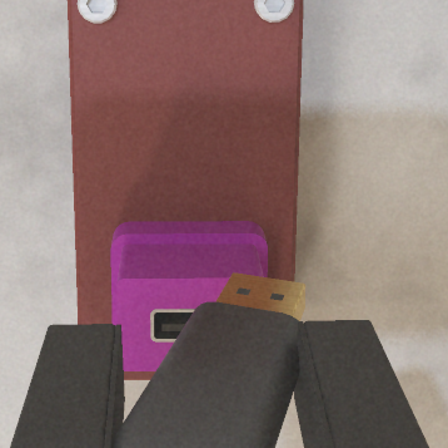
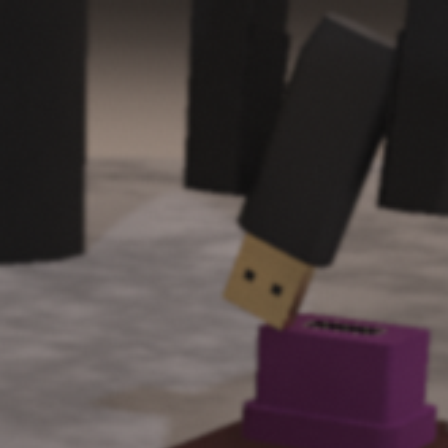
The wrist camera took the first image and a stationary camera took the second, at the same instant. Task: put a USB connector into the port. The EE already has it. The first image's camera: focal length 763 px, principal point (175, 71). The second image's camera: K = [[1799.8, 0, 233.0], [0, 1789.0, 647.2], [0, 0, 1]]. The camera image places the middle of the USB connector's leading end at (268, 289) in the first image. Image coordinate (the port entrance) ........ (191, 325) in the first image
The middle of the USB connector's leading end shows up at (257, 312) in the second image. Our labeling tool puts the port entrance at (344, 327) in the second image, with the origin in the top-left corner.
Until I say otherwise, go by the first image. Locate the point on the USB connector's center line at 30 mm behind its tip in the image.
(213, 404)

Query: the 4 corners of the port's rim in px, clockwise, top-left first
(153, 312), (228, 312), (227, 338), (154, 338)

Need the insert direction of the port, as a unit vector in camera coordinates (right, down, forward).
[0.00, -0.21, 0.98]

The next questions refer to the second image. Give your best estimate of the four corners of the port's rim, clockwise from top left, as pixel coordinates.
(304, 325), (317, 321), (384, 330), (372, 334)

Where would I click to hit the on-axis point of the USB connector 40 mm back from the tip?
(348, 78)

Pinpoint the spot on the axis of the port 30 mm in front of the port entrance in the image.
(355, 139)

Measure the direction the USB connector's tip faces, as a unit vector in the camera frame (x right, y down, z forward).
[-0.34, 0.81, 0.47]

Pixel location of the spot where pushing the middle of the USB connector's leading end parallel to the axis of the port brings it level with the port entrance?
(256, 325)

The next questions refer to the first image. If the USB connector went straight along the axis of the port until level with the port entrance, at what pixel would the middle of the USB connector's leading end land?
(266, 283)

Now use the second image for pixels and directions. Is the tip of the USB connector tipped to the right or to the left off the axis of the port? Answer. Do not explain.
Left

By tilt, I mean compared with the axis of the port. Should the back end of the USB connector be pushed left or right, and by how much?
Left, 18.4°

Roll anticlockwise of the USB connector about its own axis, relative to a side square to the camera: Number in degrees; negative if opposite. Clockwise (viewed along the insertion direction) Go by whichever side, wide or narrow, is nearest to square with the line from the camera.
-22.1

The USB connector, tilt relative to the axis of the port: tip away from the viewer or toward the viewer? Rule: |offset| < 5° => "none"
Away

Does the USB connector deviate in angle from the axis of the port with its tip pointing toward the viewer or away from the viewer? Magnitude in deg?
Away, 8.3°

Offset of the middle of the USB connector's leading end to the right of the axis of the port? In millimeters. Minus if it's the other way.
-14

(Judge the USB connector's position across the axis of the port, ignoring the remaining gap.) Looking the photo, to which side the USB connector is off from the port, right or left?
Left

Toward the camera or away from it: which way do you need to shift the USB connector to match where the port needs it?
Away

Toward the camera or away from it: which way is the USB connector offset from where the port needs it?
Toward

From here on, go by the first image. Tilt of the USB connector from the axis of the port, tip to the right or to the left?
Right

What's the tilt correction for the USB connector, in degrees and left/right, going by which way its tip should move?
20.0° left
